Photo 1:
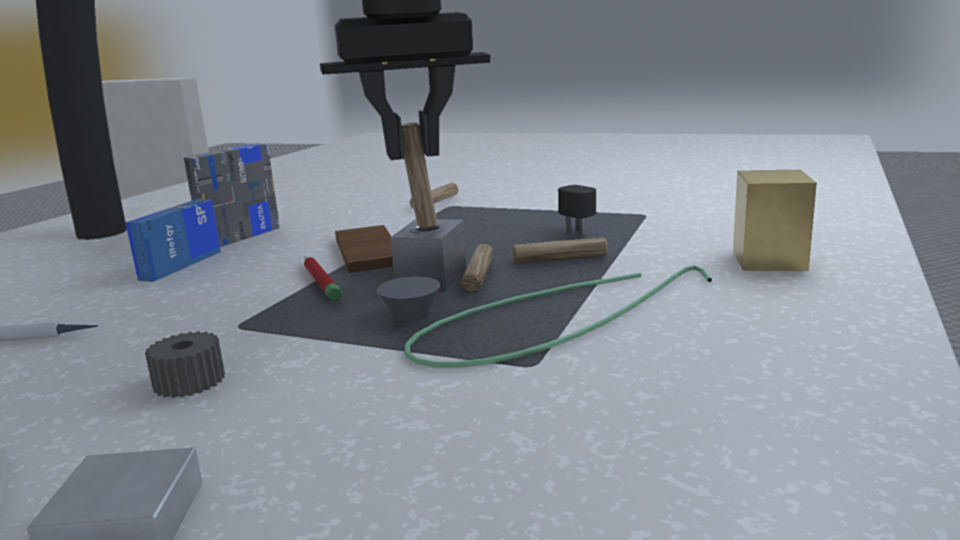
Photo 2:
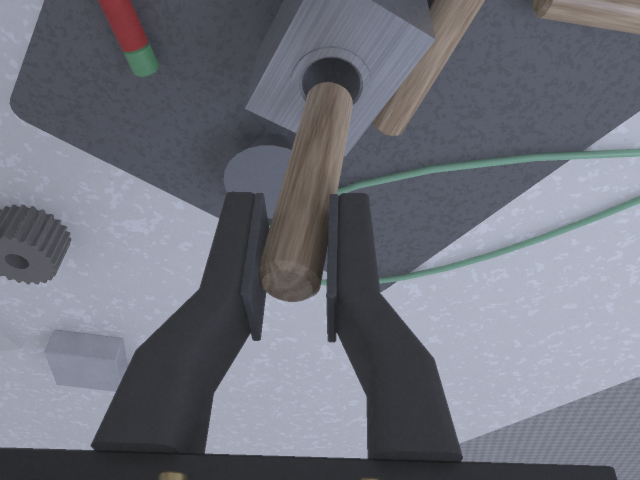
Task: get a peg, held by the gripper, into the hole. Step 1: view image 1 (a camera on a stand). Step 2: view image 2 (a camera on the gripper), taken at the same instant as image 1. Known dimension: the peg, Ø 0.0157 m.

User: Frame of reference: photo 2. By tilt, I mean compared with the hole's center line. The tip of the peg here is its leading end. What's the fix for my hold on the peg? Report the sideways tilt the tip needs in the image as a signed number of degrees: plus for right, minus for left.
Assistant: -6°
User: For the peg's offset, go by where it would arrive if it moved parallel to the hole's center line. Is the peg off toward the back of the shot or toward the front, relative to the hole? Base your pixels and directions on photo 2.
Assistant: Toward the back
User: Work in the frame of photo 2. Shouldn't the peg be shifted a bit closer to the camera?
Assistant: Yes
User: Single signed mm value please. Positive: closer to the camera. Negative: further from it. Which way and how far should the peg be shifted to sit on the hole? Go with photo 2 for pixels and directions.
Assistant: 3.8
